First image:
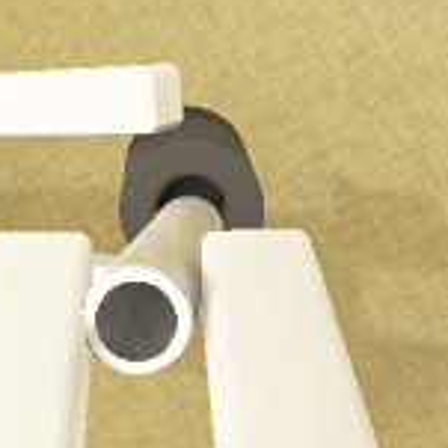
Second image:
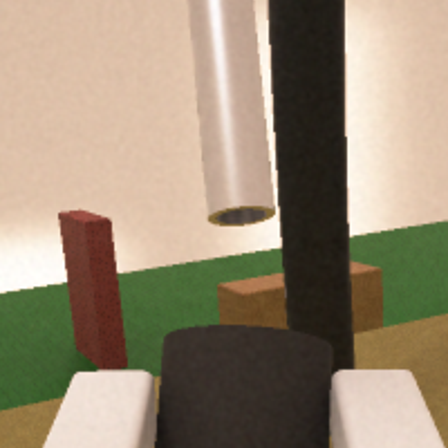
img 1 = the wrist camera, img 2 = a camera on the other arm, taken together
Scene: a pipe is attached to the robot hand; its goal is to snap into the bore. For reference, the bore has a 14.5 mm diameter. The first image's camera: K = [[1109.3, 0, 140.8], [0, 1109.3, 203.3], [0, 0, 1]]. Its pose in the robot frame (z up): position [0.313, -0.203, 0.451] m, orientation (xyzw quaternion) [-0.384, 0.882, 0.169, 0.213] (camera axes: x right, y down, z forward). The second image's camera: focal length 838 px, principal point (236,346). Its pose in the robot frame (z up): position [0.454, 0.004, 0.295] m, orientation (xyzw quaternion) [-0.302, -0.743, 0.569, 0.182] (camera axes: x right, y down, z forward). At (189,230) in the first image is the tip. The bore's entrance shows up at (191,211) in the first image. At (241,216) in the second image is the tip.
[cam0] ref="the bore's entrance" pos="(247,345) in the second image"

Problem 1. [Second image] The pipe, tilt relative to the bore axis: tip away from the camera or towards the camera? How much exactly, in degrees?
5° away

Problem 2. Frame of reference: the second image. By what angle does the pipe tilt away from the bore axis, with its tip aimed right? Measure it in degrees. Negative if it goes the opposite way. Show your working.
Tip at (241,216)
30 mm back along its center line: (226,60)
If it were straight, that would be at (250,67)
The difference has a component of 24.5 px left
At about 5.33 px/mm, that's 24.5 / 5.33 = 4.6 mm
Its rear end leans asin(4.6 / 30) = 9° that way, so its tip points right
Answer: 9

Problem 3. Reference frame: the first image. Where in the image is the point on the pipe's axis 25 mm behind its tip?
(178,249)

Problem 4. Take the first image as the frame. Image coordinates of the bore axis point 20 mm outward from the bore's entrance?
(194,237)

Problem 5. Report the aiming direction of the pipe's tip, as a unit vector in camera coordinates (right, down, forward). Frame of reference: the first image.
[0.11, -0.10, 0.99]

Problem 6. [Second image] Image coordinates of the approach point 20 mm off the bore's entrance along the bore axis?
(253,238)

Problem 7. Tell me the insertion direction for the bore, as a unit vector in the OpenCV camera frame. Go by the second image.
[-0.06, 0.98, -0.21]

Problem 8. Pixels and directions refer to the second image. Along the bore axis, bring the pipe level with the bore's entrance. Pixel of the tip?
(233,343)

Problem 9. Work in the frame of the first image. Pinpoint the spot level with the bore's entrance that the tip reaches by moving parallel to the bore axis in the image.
(186,199)

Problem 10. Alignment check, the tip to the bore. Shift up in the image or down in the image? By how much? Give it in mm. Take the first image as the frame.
2.3 mm down

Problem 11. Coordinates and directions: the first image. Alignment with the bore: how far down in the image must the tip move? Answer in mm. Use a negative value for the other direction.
2.3

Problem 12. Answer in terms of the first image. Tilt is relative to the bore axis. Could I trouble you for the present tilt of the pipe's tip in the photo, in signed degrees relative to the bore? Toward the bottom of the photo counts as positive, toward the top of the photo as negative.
+8°

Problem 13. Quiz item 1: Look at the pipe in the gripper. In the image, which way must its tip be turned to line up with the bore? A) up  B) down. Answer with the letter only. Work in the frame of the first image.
A

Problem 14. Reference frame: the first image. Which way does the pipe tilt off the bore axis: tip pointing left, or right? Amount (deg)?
6° right
